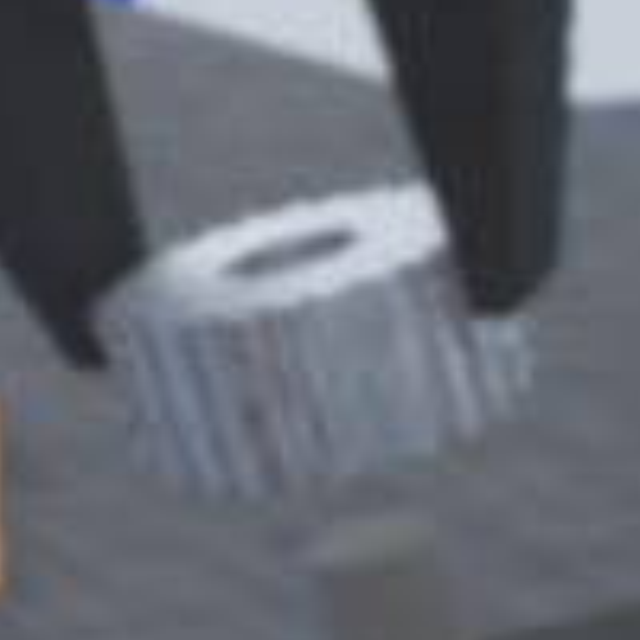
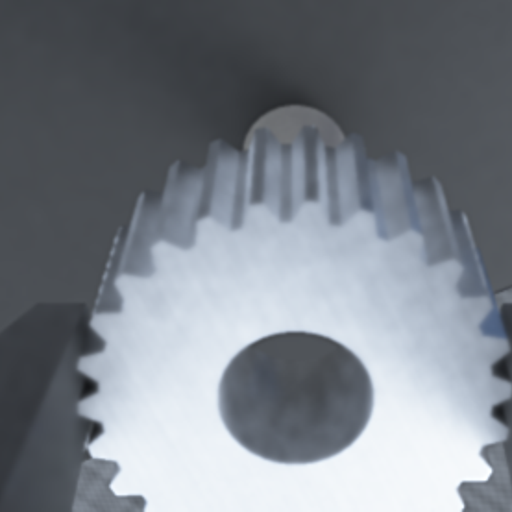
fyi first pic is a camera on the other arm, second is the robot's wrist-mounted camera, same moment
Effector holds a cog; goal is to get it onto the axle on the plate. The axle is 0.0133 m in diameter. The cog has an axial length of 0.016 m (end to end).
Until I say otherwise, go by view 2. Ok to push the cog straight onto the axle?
Yes. It's lined up and straight, so push it straight on.
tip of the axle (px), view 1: [371, 537]
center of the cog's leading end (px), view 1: [337, 419]
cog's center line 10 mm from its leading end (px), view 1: [308, 318]
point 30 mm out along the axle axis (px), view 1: [285, 236]
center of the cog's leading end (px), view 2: [295, 301]
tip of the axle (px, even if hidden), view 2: [295, 244]
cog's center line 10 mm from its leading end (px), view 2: [295, 358]
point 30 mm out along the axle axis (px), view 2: [295, 410]
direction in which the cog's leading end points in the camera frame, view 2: [0.00, -0.34, 0.94]
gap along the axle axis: 12.0 mm
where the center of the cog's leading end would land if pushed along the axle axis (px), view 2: [295, 244]
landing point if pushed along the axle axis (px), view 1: [371, 537]
